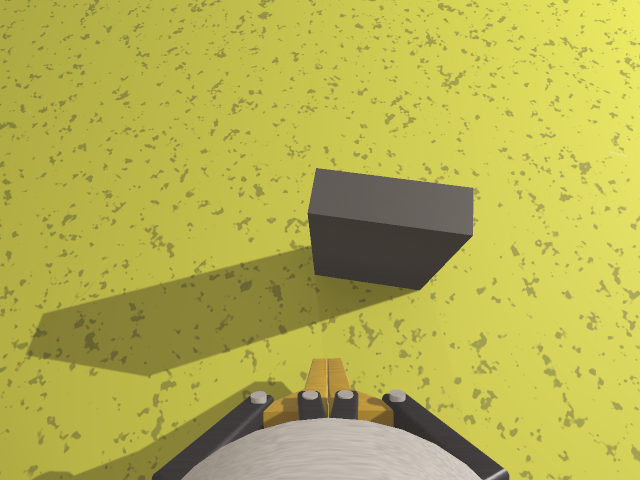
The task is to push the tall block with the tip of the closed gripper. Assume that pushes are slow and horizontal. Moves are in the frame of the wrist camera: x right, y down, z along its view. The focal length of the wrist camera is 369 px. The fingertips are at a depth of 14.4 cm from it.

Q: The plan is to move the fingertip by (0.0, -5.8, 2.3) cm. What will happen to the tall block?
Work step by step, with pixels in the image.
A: The push goes from (327, 382) to (327, 235).
In the image, it goes mostly up.
The center of mass is at (377, 240). Projected to the push's height, it's at (371, 258).
The push's line passes left of the center of mass.
Pushing up, left of the center of mass, turns it clockwise.
Answer: It slides, and turns clockwise by about 25° (seen from above).

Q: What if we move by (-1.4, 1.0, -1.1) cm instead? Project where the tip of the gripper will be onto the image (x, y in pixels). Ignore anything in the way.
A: (289, 422)

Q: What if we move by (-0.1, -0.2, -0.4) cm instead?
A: (323, 380)

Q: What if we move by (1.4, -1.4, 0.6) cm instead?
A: (362, 343)
